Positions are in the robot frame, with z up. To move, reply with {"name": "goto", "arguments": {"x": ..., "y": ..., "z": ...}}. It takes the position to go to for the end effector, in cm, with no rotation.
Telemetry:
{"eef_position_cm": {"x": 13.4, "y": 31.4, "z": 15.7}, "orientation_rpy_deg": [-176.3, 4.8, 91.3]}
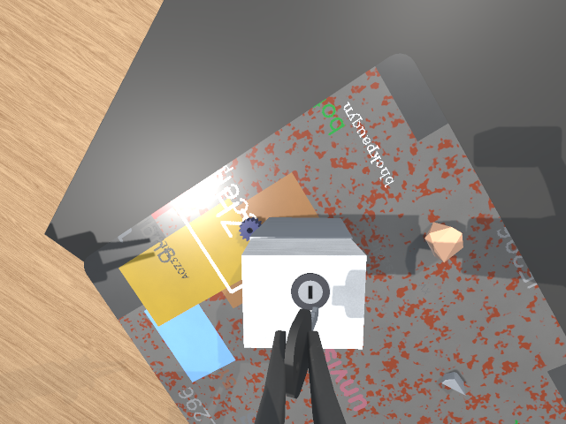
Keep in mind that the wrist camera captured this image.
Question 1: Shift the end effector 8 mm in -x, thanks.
{"name": "goto", "arguments": {"x": 12.6, "y": 31.4, "z": 15.7}}
